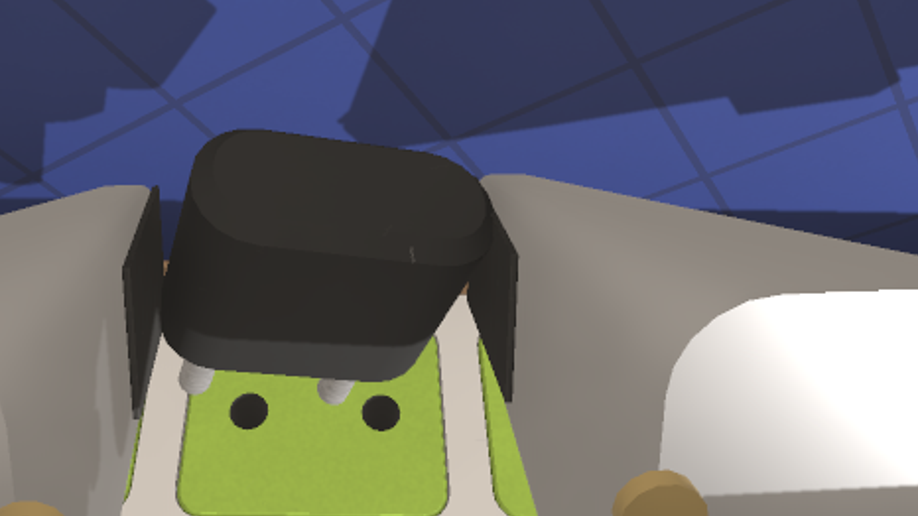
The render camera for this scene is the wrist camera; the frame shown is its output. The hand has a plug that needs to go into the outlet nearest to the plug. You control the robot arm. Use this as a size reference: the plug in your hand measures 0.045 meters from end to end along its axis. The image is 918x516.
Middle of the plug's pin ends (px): (263, 386)
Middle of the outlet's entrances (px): (315, 411)
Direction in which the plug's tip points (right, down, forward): [-0.27, 0.69, 0.68]
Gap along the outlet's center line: 9 mm
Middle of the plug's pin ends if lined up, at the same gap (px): (314, 379)
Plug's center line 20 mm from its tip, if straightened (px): (257, 305)
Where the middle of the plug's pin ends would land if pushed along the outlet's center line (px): (266, 418)

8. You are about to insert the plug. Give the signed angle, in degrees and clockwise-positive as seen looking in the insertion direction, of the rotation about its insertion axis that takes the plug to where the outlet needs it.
+3.4°

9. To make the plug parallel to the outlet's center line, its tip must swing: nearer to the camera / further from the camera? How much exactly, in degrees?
1.8° nearer

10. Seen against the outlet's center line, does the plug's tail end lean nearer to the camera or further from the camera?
Nearer

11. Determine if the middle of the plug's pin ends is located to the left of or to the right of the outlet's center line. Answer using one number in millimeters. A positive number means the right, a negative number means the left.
-7

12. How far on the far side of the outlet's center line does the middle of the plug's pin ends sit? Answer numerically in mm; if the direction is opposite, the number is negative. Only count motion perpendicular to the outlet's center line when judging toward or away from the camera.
-1

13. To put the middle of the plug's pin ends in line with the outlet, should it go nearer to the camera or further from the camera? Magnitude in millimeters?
1 mm further

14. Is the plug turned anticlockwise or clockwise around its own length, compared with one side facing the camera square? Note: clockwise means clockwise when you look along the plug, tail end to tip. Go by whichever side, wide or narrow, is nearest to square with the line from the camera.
Anticlockwise

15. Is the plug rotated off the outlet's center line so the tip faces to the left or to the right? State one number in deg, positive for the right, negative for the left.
-14.0
